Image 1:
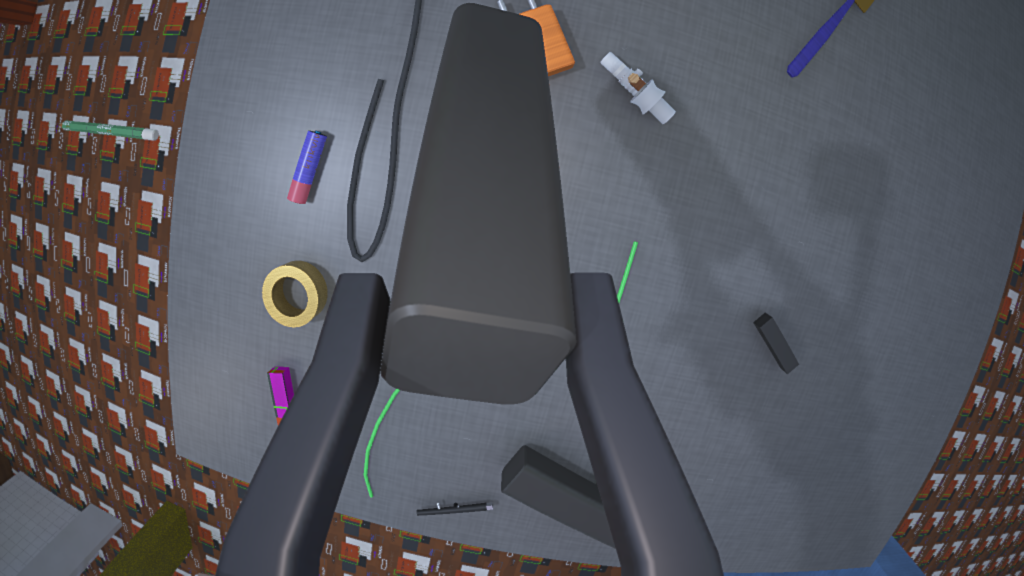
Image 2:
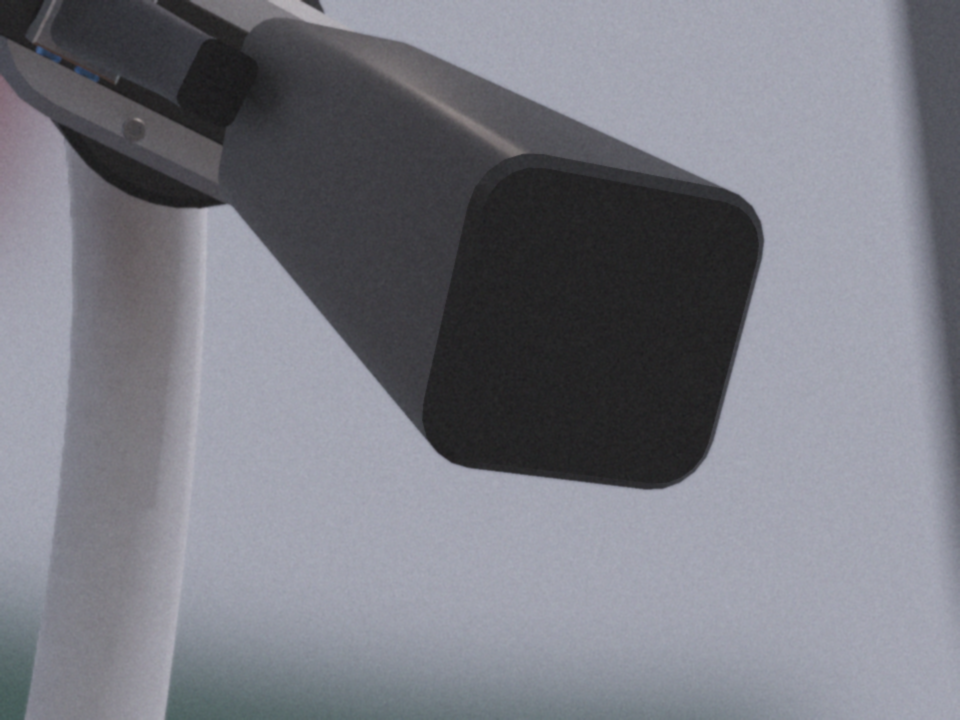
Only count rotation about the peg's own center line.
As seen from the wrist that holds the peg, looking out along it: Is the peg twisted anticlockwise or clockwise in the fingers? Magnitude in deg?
16.3 degrees clockwise
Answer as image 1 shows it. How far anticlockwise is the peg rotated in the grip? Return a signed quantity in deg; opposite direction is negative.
-16.3
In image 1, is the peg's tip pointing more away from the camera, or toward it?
Away
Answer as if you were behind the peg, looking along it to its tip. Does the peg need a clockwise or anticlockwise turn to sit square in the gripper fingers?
Anticlockwise
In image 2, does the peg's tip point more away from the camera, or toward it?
Toward
